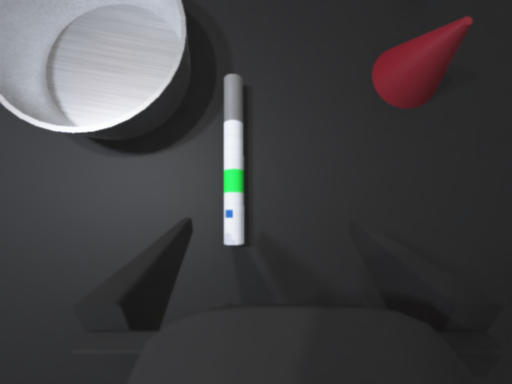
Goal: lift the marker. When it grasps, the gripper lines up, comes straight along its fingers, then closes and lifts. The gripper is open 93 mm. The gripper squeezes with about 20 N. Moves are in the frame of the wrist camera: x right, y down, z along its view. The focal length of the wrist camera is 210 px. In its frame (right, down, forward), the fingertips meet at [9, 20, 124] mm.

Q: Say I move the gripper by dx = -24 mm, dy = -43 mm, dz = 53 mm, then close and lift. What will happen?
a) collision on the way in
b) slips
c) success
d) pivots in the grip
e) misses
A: c
